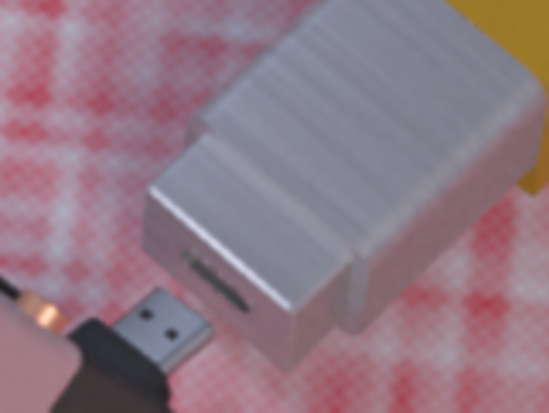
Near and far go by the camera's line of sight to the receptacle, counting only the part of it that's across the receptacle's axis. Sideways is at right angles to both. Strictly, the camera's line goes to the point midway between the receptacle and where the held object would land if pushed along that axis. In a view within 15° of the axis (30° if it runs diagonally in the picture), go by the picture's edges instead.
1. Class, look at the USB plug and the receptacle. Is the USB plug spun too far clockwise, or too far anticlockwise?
anticlockwise
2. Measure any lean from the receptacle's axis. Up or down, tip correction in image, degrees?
Up 4°
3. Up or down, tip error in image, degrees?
Down 4°
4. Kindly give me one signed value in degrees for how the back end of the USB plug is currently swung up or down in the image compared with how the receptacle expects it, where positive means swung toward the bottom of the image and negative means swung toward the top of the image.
-4°
